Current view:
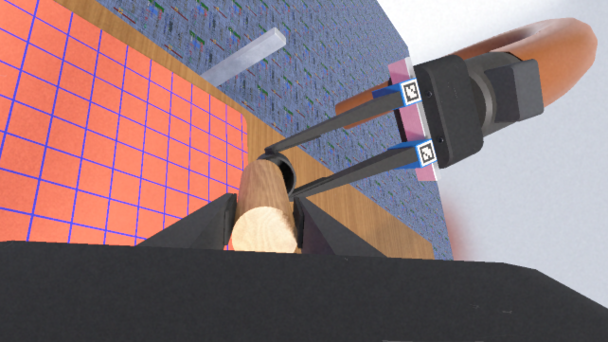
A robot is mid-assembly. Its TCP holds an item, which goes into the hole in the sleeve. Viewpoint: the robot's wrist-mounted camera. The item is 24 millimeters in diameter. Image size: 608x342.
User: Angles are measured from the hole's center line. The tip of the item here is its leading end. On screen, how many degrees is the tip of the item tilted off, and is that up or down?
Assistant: 6°, up
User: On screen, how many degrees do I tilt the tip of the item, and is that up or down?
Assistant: 6°, down
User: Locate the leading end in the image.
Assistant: [261, 180]
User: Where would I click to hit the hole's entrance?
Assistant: [273, 179]
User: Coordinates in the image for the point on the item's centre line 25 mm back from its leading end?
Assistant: [262, 192]
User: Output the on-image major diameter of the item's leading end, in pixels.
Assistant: 42
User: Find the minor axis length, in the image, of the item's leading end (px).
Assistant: 41
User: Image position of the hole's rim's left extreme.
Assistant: [252, 179]
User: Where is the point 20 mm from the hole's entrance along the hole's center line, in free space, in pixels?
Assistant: [273, 184]
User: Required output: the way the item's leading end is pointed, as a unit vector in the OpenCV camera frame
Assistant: [-0.05, -0.25, 0.97]
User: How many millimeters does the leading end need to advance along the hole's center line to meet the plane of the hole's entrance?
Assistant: Unclear when looking along the axis: probably 0 to 20 mm. A side view would settle it.
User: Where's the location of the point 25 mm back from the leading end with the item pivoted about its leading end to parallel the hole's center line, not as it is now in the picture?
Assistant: [261, 186]
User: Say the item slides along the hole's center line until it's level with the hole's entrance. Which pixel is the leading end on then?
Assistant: [262, 179]
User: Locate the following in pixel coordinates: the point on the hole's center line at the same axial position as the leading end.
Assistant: [273, 180]
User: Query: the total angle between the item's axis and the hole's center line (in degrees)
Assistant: 7
